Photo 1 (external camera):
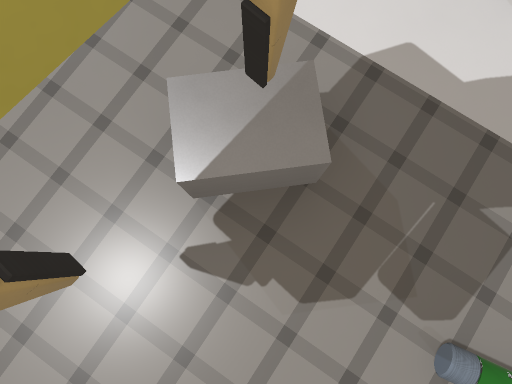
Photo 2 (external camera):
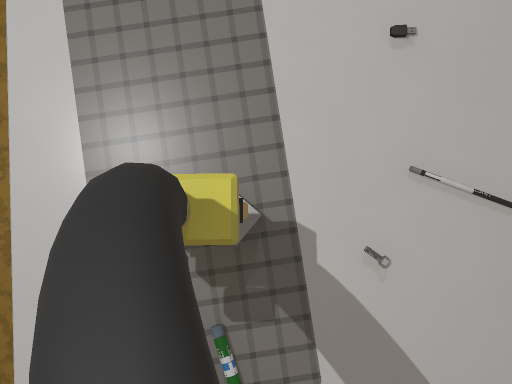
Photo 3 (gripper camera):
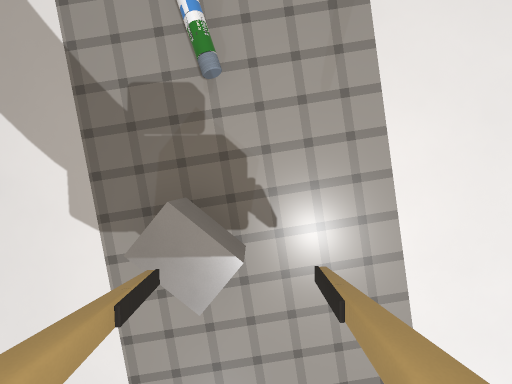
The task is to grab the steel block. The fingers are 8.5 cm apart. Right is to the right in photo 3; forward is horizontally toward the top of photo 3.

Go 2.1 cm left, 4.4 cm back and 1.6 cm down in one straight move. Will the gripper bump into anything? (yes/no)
no
